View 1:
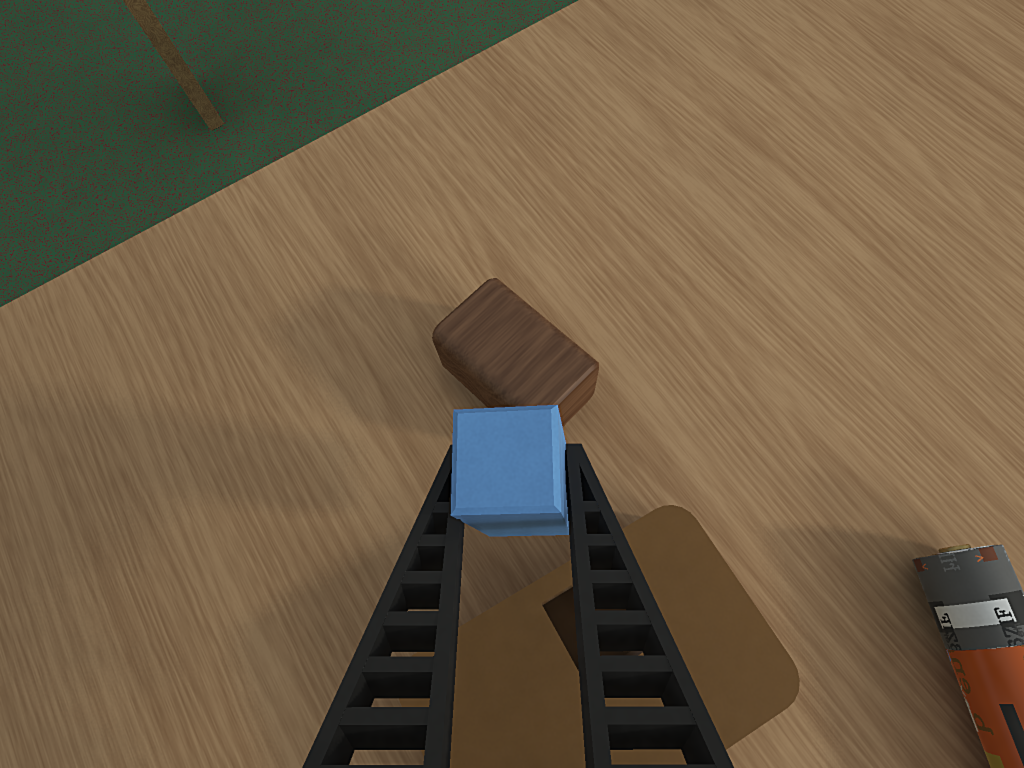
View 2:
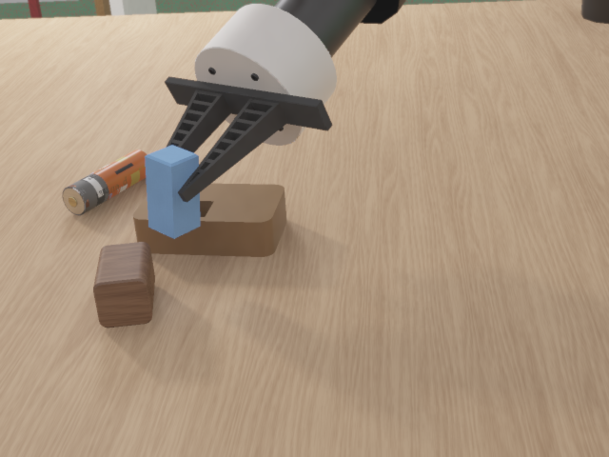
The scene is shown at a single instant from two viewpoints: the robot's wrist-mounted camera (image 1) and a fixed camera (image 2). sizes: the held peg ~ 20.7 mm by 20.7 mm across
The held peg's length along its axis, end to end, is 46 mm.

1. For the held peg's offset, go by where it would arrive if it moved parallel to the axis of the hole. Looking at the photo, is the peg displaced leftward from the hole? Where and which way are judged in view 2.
Yes

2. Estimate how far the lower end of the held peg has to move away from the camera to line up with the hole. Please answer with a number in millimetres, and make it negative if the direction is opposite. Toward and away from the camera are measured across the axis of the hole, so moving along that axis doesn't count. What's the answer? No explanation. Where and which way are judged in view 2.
33

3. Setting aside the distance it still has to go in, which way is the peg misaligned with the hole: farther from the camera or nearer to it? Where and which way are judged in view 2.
Nearer

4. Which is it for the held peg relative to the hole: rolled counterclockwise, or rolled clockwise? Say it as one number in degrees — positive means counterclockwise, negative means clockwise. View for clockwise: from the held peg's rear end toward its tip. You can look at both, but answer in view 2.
-29.3

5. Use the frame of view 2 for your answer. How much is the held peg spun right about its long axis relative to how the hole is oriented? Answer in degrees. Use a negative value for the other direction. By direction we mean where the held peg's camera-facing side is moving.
-29.3

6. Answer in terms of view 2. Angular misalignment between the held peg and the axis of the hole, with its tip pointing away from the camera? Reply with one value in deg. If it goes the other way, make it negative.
1.7

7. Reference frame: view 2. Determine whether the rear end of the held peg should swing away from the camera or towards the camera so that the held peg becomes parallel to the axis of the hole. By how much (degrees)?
1.7 degrees away

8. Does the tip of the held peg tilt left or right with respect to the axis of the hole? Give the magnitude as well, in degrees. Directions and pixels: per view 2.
5.0 degrees left

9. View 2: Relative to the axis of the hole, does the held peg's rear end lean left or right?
Right
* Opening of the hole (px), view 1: [601, 620]
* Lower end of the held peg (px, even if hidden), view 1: [530, 495]
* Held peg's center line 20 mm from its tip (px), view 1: [520, 481]
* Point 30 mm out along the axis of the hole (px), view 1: [613, 619]
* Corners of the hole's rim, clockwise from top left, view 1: [541, 603], [614, 558], [664, 638], [587, 687]
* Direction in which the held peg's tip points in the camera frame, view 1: [0.13, 0.32, 0.94]
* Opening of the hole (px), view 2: [192, 208]
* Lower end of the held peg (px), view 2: [174, 228]
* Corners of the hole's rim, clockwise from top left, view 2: [180, 200], [214, 201], [204, 217], [169, 216]
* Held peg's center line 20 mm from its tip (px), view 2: [173, 196]
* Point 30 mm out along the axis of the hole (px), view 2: [186, 163]
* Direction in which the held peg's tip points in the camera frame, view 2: [-0.03, 0.88, 0.47]
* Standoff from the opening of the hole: 5 mm
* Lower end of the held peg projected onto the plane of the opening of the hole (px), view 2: [175, 235]
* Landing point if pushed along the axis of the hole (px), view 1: [530, 498]

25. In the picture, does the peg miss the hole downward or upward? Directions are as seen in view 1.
It misses upward in the picture.

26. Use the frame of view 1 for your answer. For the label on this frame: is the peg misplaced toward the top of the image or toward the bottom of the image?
Top

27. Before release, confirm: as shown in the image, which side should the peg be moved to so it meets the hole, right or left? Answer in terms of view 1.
Right

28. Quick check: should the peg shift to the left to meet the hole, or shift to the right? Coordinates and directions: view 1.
It should shift to the right.
